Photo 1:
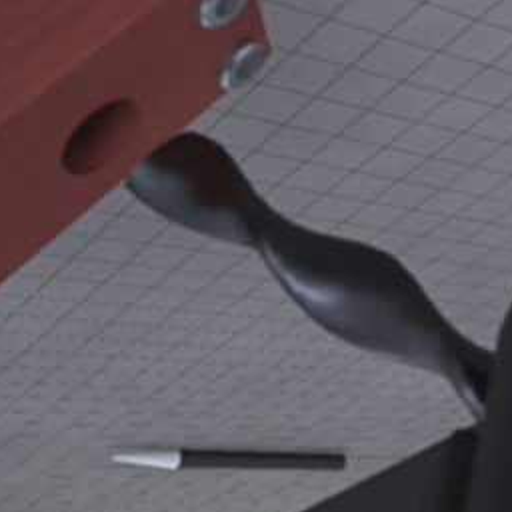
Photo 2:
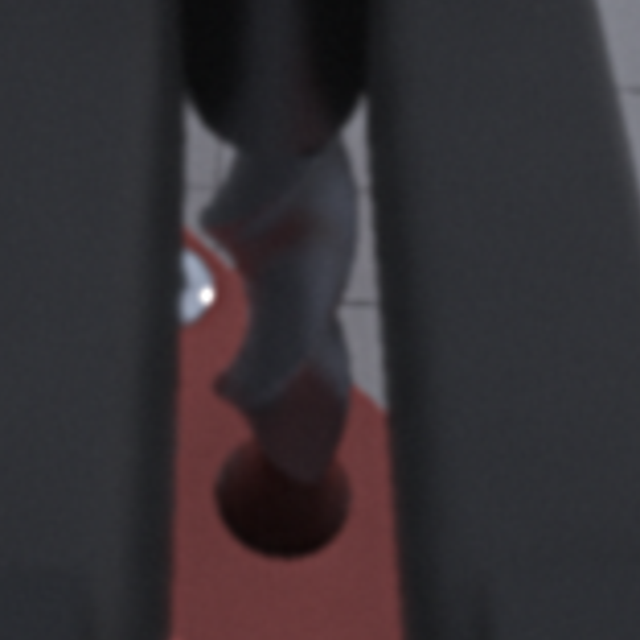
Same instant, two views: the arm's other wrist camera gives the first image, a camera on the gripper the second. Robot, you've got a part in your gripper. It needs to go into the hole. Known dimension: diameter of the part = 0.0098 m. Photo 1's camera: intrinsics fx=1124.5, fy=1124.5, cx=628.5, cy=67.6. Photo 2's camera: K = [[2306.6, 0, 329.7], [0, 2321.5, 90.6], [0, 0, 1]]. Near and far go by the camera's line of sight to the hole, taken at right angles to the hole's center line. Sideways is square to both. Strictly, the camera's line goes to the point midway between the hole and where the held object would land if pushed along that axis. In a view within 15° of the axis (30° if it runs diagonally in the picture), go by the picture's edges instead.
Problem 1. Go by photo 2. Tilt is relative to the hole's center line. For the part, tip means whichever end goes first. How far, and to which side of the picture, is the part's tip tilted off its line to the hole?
6° to the right
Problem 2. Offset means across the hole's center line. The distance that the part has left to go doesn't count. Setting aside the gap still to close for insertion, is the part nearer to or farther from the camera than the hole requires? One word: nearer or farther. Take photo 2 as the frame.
farther
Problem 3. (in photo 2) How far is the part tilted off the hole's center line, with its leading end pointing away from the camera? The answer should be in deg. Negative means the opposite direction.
3
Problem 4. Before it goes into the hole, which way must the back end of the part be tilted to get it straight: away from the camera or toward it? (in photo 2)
The back end must be tilted 3° away from the camera.
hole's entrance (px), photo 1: (103, 136)
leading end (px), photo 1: (161, 159)
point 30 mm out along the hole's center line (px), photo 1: (304, 304)
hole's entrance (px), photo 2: (283, 494)
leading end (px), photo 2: (282, 427)
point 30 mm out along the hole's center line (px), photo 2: (334, 309)
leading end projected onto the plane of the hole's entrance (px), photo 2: (273, 459)
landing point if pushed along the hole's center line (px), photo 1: (124, 128)
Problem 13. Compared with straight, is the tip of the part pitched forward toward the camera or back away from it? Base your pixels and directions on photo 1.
The tip is pitched back away from the camera.
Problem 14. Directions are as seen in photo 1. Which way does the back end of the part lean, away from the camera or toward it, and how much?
Toward the camera, 5 degrees.
